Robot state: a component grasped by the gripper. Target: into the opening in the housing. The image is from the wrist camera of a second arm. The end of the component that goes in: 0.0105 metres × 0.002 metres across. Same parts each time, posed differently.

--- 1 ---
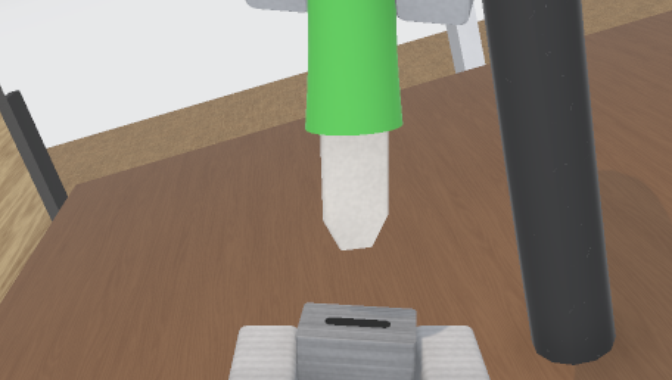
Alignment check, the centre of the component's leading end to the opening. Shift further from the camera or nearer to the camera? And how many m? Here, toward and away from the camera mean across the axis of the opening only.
0.0032 m nearer
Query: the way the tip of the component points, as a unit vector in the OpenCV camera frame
[0.03, 0.94, 0.34]

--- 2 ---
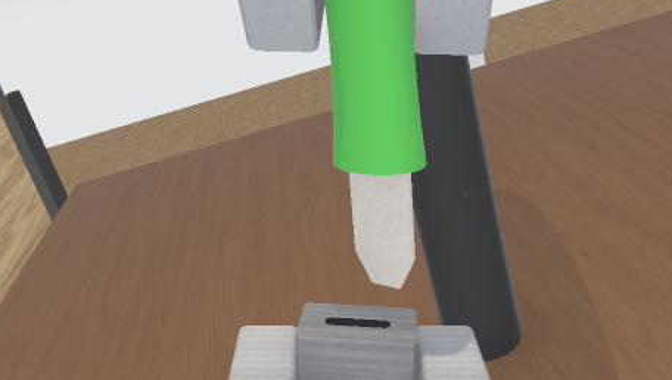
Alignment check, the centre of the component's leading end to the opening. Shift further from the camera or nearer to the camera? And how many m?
0.0003 m further
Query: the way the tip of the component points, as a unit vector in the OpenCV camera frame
[0.09, 0.94, 0.33]

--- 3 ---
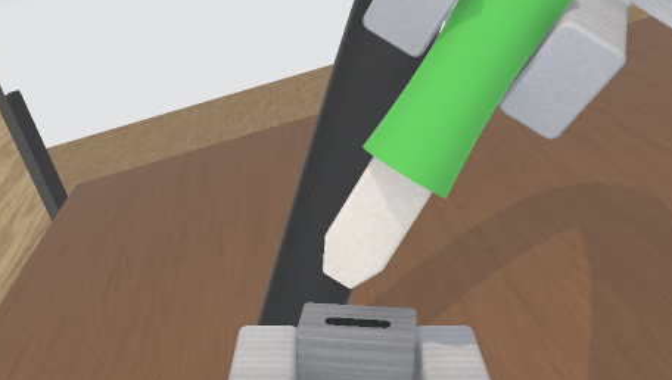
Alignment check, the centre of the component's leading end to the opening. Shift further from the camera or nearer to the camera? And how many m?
0.0006 m further
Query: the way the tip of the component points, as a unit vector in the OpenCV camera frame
[-0.51, 0.84, 0.17]

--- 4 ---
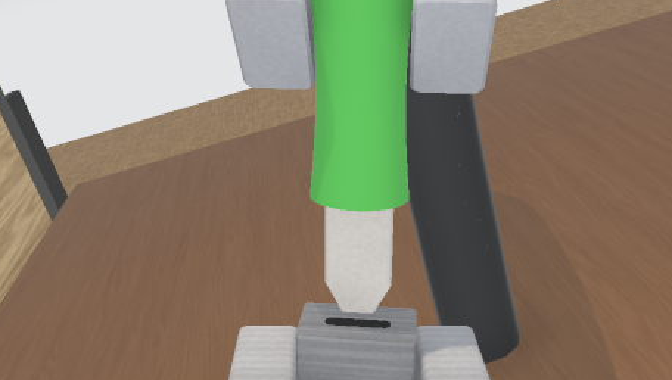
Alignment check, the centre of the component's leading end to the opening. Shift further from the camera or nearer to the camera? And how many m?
0.0000 m
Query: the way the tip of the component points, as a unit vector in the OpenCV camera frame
[0.00, 0.92, 0.39]

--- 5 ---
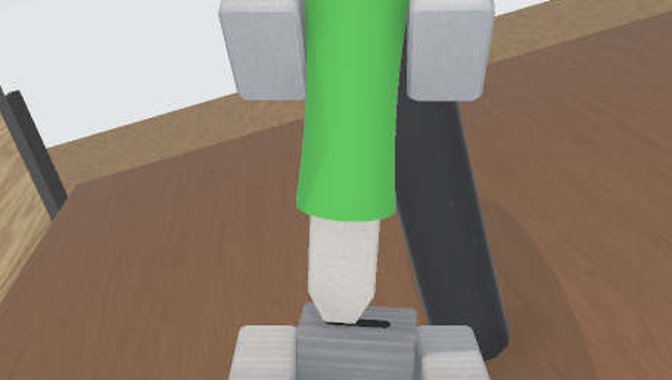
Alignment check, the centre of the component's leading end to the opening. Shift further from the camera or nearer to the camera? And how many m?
0.0015 m further
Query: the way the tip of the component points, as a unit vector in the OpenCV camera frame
[-0.04, 0.92, 0.39]

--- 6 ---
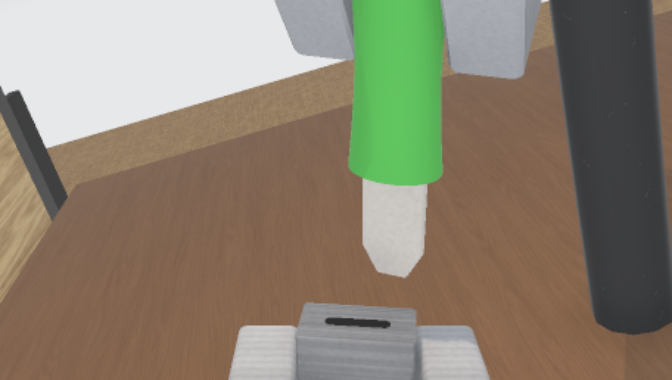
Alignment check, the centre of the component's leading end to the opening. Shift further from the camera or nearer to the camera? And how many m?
0.0075 m nearer
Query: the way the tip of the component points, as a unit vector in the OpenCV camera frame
[0.02, 0.87, 0.50]

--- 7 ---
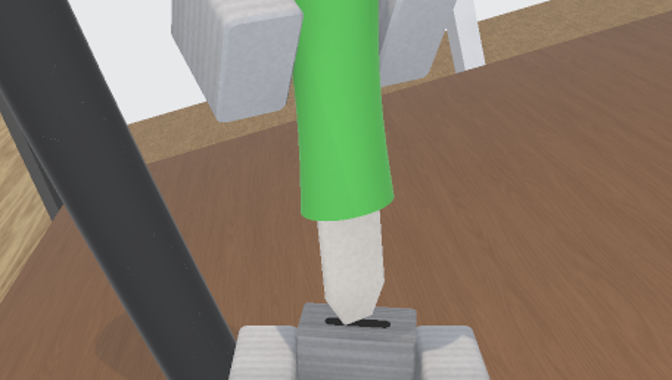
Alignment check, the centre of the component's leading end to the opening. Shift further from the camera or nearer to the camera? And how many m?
0.0014 m further
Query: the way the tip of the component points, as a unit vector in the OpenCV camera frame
[0.09, 0.92, 0.38]

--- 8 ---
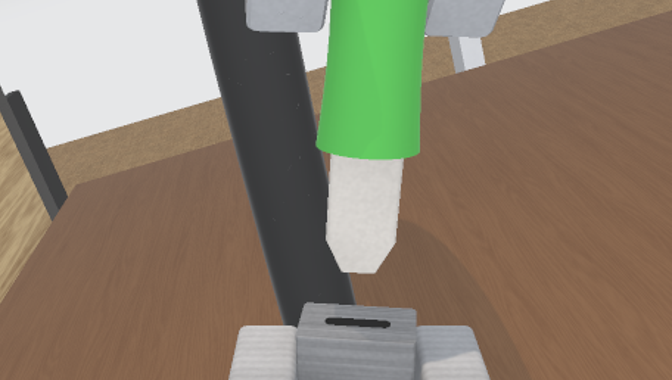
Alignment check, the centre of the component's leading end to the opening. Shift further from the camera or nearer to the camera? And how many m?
0.0025 m further
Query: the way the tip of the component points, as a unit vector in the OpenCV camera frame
[-0.05, 0.93, 0.38]
